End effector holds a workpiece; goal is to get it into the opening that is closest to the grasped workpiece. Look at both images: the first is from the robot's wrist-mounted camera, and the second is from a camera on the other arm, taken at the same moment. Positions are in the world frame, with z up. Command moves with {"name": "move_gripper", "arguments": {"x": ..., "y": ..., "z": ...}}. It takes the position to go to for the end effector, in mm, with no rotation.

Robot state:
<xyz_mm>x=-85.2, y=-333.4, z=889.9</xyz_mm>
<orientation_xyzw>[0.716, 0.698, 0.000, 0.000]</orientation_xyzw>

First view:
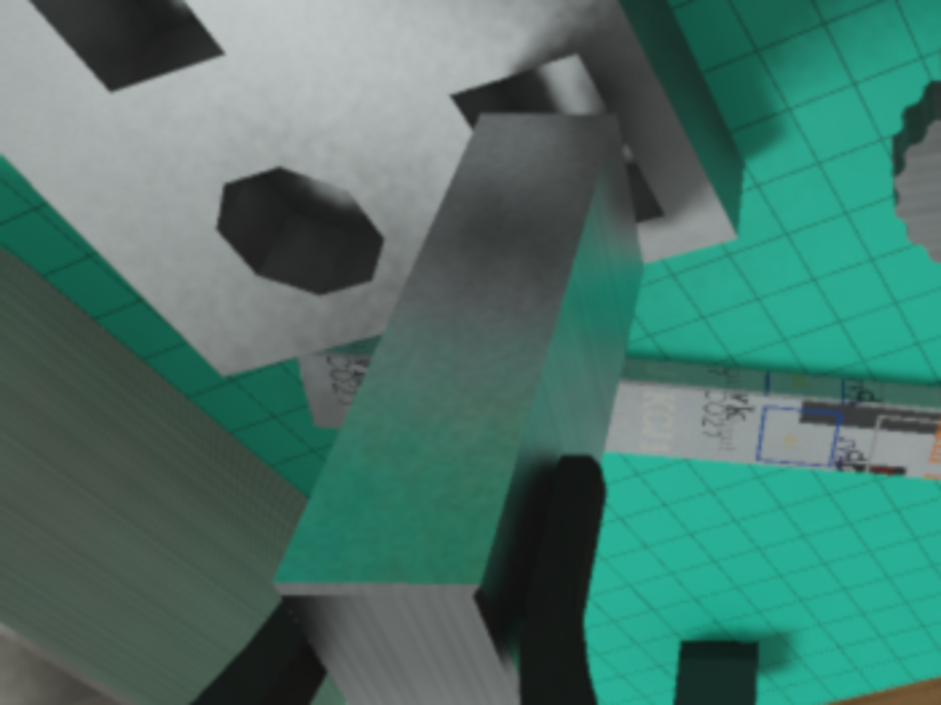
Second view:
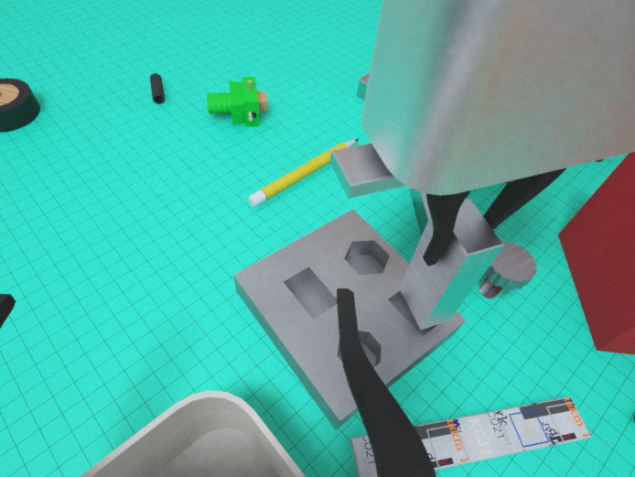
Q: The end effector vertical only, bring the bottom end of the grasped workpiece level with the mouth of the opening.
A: {"name": "move_gripper", "arguments": {"x": -85.2, "y": -333.4, "z": 883.4}}

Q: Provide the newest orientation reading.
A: [0.716, 0.698, 0.000, 0.000]
